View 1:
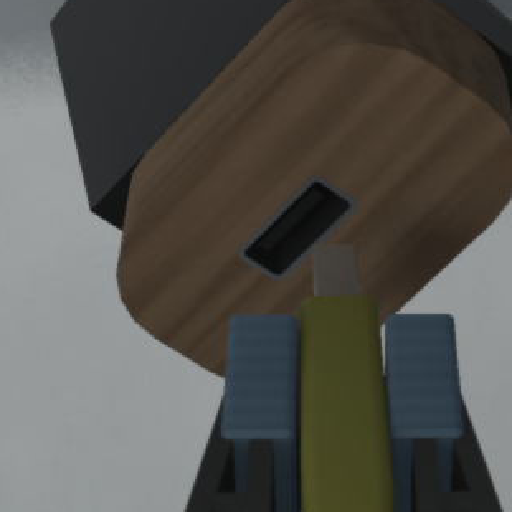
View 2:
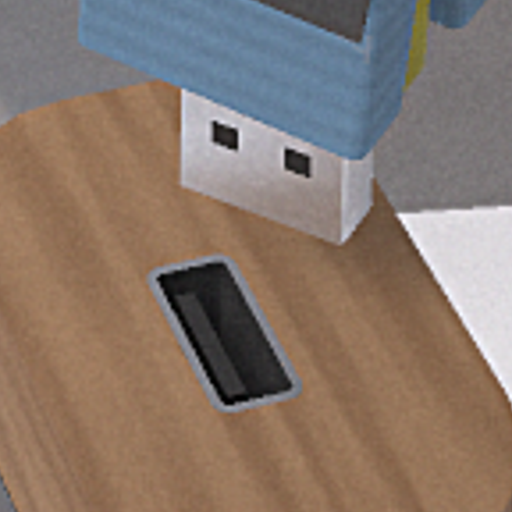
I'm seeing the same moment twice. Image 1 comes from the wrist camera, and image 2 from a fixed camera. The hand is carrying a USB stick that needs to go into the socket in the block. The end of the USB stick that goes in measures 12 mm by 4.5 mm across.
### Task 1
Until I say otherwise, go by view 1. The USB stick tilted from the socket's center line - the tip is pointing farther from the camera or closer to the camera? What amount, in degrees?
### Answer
3° farther

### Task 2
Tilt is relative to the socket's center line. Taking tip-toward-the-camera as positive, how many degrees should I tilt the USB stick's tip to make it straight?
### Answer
3 degrees

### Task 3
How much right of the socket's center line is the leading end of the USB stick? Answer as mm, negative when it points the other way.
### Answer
4.0

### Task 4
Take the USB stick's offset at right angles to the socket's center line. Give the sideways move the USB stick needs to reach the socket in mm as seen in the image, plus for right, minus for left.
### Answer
-4.0 mm

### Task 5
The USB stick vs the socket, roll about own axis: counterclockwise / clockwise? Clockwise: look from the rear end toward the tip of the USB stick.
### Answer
counterclockwise
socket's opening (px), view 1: (297, 229)
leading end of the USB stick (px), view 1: (335, 292)
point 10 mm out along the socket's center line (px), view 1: (296, 289)
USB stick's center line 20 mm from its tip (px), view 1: (341, 422)
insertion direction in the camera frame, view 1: [0.00, -0.48, 0.88]
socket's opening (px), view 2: (223, 332)
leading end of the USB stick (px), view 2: (274, 198)
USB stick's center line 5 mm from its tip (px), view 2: (276, 138)
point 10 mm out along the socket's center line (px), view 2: (234, 221)
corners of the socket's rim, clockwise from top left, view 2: (154, 275), (223, 260), (295, 390), (223, 407)
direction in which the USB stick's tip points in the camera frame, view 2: [-0.01, 0.85, 0.53]
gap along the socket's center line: 9.3 mm
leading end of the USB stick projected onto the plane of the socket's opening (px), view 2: (263, 301)
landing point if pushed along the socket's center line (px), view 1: (334, 235)

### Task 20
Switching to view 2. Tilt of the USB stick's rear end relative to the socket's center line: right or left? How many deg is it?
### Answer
3° left

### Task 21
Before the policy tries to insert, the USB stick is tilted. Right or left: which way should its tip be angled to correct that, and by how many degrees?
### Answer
Left, 3 degrees
